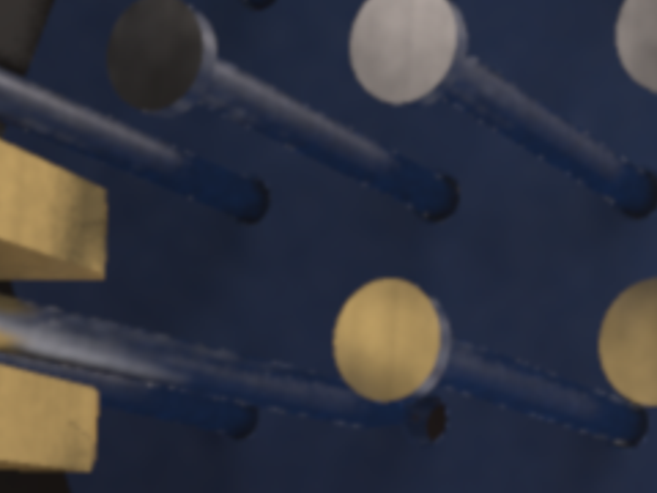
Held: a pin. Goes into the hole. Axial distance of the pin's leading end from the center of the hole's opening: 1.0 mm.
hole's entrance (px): (423, 419)
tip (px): (416, 418)
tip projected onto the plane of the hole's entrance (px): (424, 420)
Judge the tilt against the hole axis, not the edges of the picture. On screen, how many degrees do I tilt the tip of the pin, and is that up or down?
2°, down
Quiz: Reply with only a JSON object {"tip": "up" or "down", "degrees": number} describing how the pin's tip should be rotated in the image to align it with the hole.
{"tip": "down", "degrees": 2}
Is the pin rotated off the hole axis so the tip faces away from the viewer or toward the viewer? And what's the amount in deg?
5 degrees toward
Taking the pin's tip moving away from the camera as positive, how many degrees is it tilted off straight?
-5°
